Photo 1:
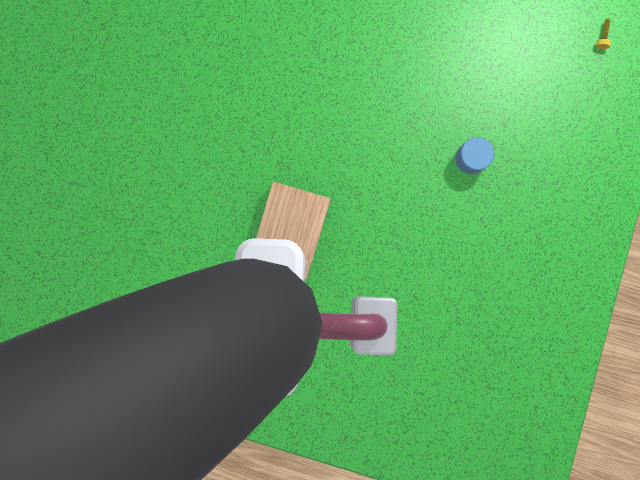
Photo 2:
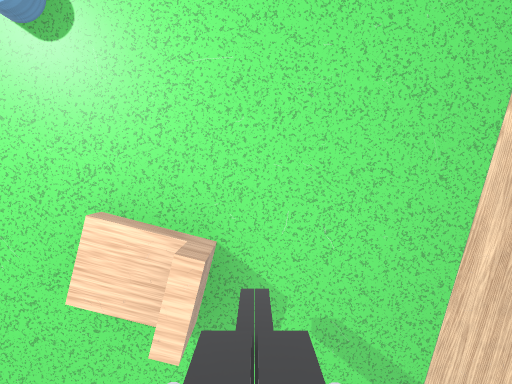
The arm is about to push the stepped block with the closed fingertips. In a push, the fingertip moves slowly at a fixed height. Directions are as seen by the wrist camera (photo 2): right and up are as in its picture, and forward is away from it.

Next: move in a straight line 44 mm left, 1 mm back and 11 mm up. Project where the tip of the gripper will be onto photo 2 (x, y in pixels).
(168, 275)

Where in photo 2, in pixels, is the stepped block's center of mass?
(153, 277)

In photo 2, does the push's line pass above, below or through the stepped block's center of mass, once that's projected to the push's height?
Above it

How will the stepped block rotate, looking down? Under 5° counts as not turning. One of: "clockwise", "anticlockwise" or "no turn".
anticlockwise
